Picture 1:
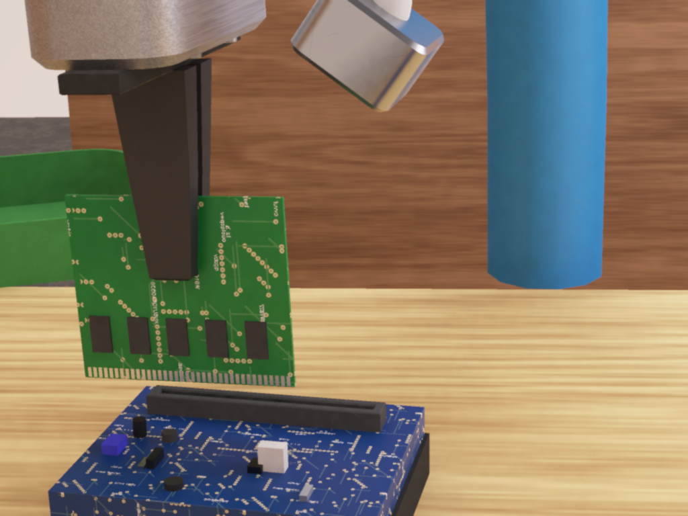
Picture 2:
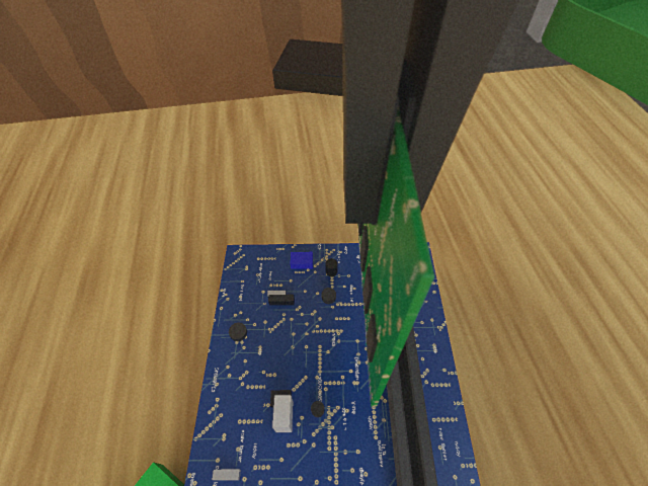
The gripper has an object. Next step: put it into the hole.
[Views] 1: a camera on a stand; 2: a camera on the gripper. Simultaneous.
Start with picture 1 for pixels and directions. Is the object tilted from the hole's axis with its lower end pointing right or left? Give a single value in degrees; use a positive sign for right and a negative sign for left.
1
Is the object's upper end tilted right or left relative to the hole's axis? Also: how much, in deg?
1° left
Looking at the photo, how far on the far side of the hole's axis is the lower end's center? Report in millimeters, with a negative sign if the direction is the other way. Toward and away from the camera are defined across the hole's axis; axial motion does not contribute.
-3.0
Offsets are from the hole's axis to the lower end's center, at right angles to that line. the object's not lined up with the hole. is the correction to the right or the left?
to the right
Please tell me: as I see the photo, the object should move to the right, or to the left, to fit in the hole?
To the right
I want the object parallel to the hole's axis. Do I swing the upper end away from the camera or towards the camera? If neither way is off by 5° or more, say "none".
none
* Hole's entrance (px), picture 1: (264,398)
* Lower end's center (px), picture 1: (188,381)
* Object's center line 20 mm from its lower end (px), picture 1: (183,326)
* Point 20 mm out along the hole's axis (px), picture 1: (262,345)
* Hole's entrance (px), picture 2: (403,363)
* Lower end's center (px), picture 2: (364,284)
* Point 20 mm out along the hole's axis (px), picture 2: (415,340)
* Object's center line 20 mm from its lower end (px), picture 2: (370,248)
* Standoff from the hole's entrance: 9.6 mm
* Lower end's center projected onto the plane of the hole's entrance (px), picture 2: (362,297)
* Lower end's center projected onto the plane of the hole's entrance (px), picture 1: (190,407)
